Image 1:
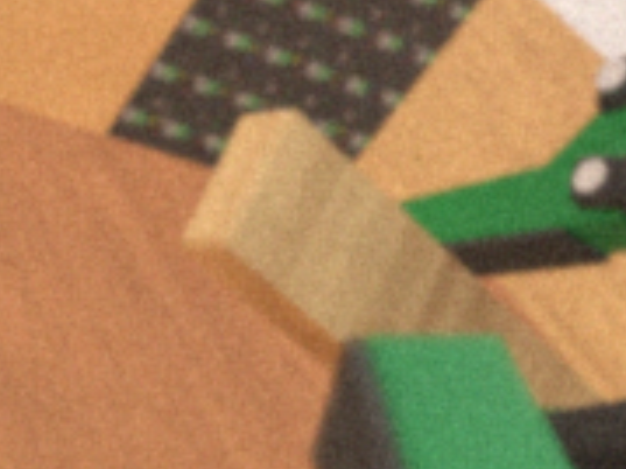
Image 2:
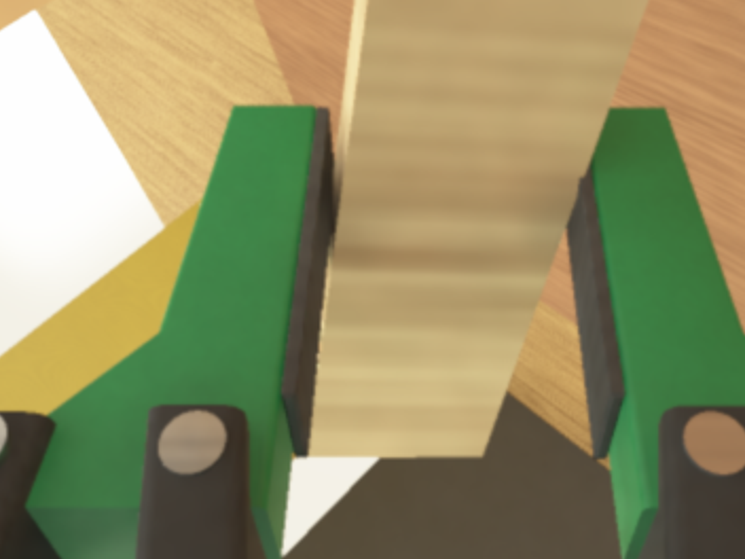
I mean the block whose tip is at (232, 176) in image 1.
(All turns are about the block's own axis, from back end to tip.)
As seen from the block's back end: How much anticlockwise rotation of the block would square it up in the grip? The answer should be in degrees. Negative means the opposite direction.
-5
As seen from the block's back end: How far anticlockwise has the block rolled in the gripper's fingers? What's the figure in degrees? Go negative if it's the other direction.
+5
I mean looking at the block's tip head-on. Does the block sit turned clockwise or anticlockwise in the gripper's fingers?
Clockwise
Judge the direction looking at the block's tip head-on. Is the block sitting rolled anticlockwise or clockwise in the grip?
Clockwise
